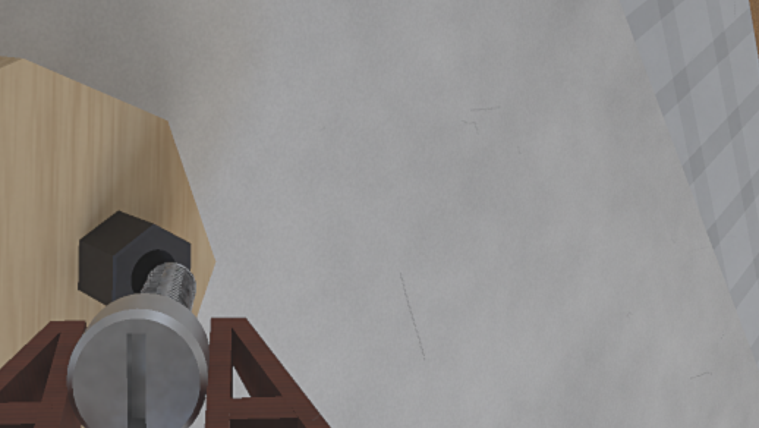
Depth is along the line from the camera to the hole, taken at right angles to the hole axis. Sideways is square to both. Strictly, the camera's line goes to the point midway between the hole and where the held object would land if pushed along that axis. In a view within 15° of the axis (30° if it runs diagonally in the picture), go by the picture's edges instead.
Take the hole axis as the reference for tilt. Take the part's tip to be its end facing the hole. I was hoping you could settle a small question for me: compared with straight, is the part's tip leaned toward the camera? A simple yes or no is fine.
No

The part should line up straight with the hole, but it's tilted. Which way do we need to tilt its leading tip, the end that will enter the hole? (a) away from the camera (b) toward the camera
b

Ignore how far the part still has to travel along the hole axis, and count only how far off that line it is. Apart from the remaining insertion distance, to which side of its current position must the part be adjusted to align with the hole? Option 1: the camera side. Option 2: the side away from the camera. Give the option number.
2

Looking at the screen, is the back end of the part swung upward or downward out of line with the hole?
downward

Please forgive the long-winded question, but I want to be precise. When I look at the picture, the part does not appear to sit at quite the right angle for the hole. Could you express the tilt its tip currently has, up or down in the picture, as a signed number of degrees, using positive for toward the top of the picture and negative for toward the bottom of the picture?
+14.9°

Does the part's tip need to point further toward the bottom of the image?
Yes
